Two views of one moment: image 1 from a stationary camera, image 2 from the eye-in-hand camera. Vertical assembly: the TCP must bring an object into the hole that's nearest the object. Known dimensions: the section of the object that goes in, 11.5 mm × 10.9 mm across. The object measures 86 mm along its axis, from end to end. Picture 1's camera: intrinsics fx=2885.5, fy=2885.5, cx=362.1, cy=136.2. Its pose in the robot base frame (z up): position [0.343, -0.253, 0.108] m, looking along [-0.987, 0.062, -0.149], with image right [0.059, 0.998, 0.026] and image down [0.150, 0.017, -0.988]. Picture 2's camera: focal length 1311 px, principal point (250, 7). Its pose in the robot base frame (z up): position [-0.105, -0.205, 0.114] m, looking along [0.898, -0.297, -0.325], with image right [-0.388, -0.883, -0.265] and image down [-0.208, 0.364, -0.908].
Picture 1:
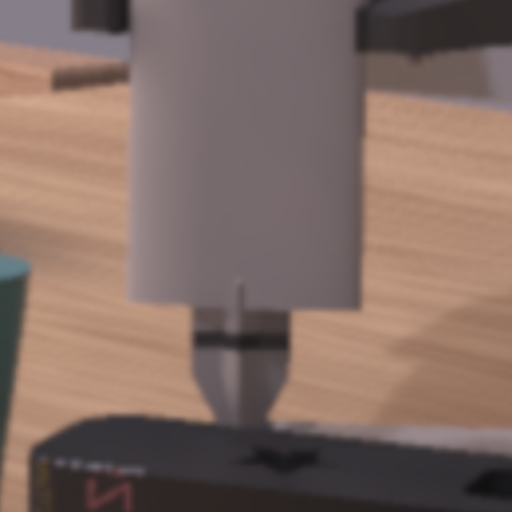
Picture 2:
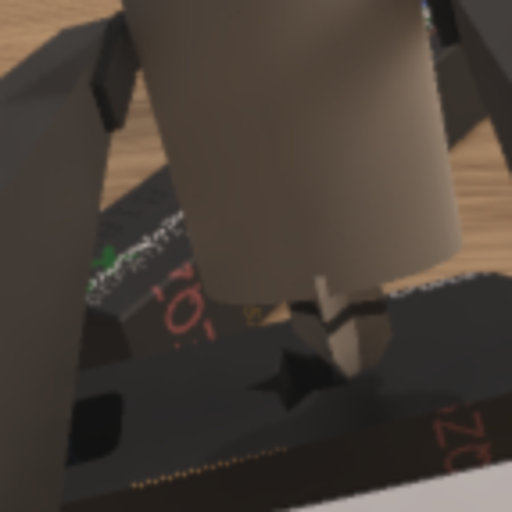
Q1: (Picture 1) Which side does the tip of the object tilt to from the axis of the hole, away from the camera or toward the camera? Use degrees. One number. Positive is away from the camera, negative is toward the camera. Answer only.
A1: -7.7
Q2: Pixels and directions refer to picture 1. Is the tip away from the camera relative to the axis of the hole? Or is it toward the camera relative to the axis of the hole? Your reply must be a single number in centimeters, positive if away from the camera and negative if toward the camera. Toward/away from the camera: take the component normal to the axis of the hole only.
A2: 0.56
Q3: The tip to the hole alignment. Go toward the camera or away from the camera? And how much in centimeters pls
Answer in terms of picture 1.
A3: toward, 0.56 cm
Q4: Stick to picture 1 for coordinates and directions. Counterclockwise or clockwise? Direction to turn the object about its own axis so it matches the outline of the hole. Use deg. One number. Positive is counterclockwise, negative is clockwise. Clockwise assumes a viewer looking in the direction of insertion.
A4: 1.9
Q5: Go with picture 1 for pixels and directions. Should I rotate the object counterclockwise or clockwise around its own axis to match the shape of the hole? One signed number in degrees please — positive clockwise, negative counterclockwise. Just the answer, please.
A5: -1.9
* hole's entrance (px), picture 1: (285, 459)
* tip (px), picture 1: (240, 425)
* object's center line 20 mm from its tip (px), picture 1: (243, 252)
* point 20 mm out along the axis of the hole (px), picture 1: (289, 286)
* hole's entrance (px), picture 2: (300, 374)
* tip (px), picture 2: (354, 361)
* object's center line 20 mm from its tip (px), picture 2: (323, 222)
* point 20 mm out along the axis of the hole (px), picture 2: (256, 231)
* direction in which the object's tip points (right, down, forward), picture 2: [0.21, 0.87, 0.44]
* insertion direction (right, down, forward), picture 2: [0.26, 0.91, 0.33]
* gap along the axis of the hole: 0.24 cm
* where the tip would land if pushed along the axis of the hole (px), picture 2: (359, 378)
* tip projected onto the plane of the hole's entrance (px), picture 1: (240, 445)
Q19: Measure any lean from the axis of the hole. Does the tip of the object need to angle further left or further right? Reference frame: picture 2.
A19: Further right
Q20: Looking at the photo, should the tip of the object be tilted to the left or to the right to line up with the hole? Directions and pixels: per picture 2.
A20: To the right.
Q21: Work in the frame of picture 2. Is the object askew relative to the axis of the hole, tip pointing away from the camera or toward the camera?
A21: away
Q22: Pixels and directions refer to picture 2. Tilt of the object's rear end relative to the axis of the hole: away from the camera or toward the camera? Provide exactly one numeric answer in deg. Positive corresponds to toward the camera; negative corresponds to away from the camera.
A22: 7.4
